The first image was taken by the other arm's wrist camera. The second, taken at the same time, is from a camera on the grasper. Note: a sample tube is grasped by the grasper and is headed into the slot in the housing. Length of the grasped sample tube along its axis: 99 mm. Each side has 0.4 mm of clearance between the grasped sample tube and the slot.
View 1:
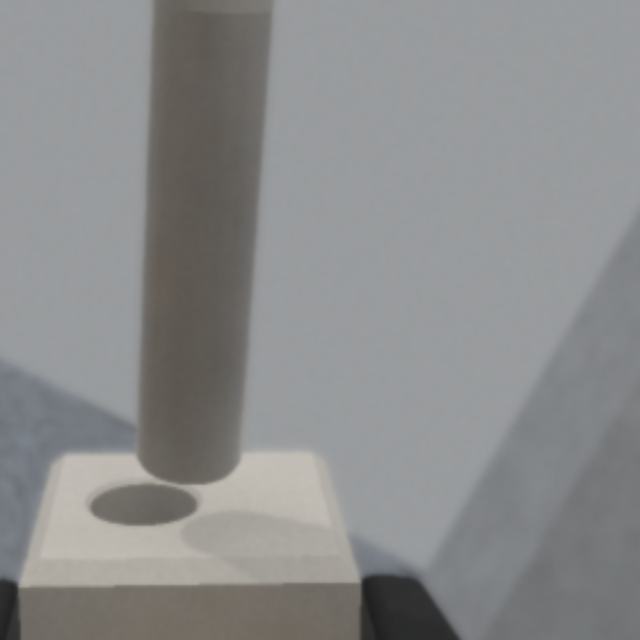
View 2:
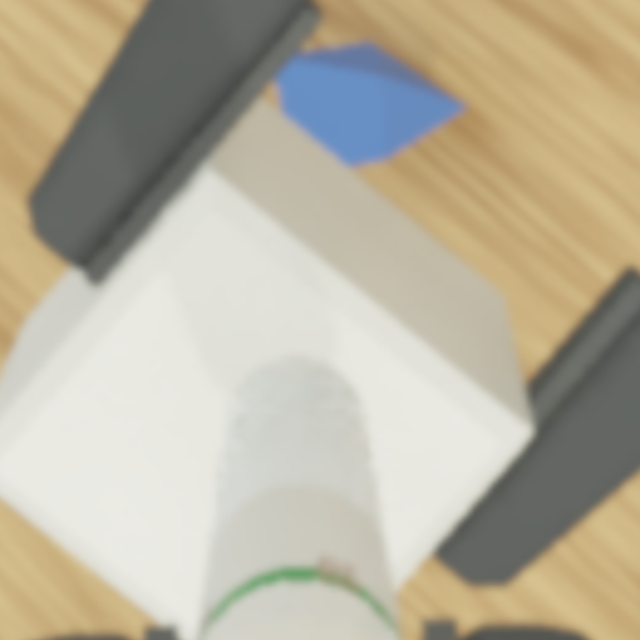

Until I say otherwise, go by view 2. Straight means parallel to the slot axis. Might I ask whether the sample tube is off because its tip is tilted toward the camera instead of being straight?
No
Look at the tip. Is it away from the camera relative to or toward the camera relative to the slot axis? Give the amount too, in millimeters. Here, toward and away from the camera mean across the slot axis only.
8.5 mm toward
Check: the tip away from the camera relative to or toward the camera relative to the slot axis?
toward
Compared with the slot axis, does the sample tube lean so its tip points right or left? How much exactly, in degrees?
1 deg left
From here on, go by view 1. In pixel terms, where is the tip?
[188, 461]
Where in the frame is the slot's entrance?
[143, 500]
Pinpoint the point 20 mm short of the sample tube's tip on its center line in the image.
[197, 289]
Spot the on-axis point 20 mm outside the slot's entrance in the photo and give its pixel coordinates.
[140, 334]
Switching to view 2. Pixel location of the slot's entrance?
[294, 495]
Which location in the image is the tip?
[295, 426]
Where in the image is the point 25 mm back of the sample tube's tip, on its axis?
[296, 493]
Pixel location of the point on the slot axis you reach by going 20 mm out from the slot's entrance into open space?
[288, 582]
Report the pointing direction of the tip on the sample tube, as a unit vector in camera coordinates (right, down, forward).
[-0.04, -0.03, 1.00]
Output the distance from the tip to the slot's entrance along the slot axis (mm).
7.6
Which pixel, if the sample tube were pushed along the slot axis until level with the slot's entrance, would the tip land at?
[297, 398]
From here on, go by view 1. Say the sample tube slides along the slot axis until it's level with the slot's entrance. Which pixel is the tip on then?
[188, 524]
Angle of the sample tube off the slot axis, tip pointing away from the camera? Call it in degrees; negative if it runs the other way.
6
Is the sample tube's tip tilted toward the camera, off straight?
No.
